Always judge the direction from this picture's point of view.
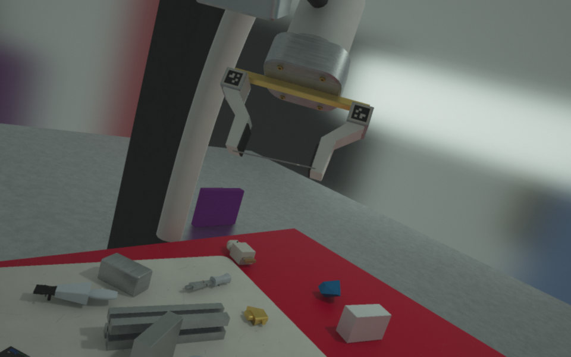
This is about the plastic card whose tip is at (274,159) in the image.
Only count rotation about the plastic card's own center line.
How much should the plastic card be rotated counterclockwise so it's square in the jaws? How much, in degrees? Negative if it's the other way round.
-5
